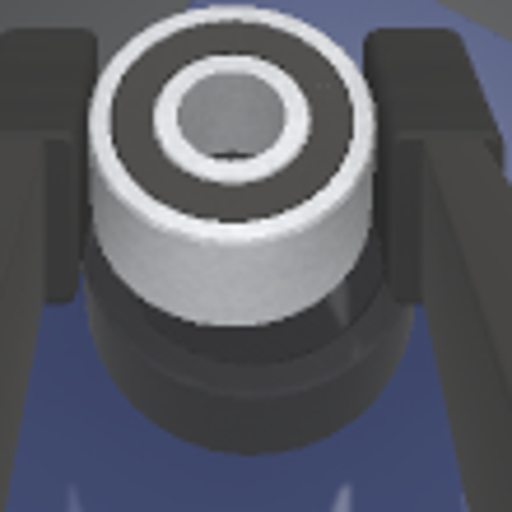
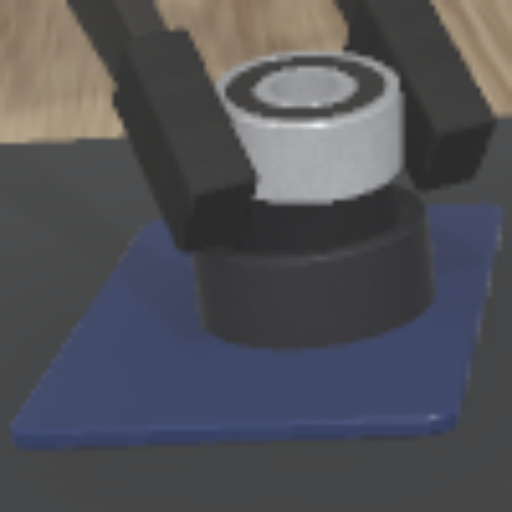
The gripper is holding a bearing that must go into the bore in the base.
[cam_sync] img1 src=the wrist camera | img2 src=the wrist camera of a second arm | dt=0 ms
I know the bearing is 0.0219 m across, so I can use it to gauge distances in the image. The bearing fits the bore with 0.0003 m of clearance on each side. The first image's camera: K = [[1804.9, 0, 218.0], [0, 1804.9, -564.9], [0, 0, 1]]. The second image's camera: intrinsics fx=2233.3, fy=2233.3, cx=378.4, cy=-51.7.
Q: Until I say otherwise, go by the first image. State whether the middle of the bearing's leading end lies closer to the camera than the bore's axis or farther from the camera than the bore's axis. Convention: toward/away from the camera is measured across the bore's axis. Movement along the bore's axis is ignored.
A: closer

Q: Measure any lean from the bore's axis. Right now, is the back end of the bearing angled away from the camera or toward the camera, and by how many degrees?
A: Away from the camera, 8 degrees

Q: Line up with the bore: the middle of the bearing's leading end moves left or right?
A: right

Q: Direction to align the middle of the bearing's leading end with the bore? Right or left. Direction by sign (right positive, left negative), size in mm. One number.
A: 1.5
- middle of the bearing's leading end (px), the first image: (231, 196)
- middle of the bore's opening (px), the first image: (250, 217)
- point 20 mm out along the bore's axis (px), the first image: (252, 79)
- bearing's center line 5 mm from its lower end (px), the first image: (231, 154)
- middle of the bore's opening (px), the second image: (308, 217)
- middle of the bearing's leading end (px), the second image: (309, 161)
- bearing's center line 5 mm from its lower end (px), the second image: (307, 122)
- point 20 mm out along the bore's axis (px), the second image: (289, 51)
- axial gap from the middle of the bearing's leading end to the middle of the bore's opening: 6.1 mm
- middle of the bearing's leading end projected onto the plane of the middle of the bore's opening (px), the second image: (314, 211)
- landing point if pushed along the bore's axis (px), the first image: (231, 236)

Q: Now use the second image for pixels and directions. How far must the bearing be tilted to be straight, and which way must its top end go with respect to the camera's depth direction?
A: 8 degrees, top end away from the camera

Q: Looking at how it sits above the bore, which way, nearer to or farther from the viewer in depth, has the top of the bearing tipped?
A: Toward the viewer
